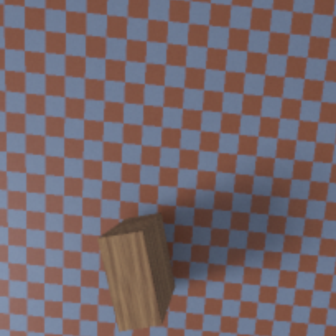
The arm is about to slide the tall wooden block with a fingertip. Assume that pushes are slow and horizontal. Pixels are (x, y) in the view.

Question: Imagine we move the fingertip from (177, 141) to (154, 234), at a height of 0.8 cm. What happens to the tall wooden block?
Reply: It slides along with almost no turn.
